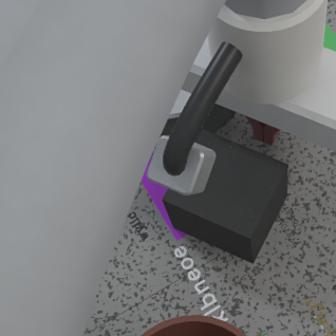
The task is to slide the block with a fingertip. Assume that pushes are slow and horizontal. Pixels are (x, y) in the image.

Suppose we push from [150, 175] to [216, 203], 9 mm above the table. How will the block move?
It slides along with almost no turn.

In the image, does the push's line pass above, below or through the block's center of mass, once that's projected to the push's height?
Through it

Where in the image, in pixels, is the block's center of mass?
[228, 197]
